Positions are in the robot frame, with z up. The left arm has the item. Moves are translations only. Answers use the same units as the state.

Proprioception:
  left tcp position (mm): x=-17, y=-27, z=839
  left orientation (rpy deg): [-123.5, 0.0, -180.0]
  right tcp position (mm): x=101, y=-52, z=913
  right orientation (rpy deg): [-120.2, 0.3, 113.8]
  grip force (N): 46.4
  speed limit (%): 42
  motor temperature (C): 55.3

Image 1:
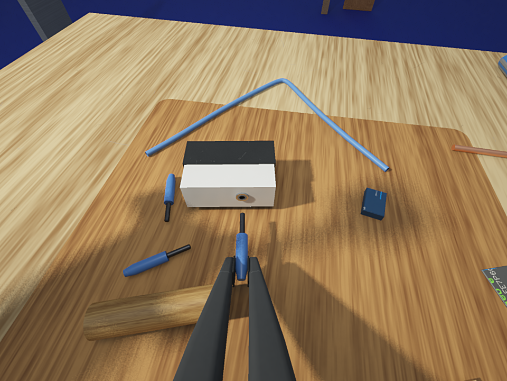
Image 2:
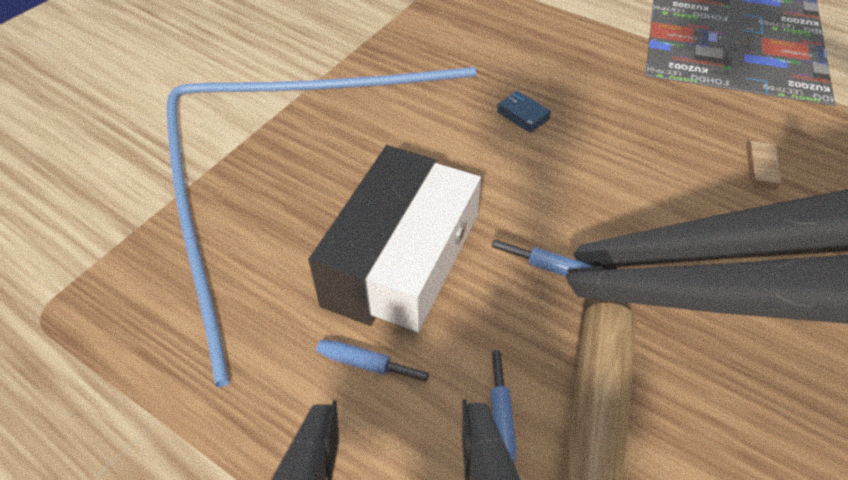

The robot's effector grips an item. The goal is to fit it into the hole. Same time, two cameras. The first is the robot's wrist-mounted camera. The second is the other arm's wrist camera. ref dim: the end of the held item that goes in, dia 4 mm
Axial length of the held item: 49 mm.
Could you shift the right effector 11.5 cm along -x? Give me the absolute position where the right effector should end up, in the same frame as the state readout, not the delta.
x=-14, y=-52, z=913

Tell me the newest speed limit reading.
42%
